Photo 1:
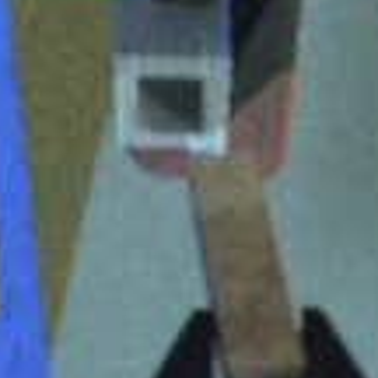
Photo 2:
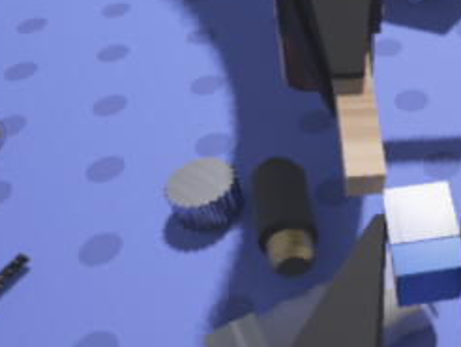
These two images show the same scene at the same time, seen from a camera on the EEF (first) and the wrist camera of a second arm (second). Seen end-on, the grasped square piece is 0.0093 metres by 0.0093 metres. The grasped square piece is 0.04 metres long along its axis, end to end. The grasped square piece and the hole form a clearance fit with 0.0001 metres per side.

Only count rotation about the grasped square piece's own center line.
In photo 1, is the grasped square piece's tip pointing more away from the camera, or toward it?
away

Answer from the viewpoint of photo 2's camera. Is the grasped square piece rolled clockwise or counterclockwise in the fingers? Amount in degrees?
0°

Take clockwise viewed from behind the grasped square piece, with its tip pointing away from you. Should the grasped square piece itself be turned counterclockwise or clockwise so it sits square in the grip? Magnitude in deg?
0°
